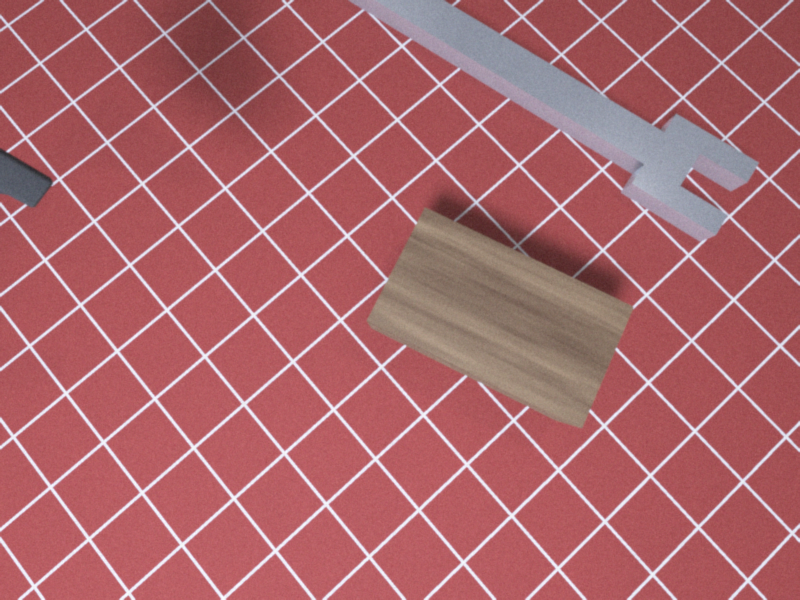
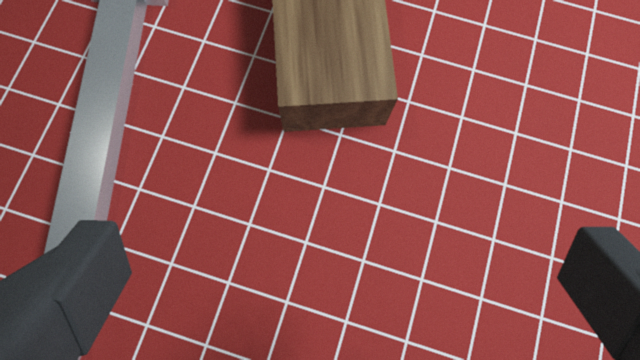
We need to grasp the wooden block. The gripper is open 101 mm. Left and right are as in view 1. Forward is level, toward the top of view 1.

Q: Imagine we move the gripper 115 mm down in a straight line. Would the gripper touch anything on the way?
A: No.
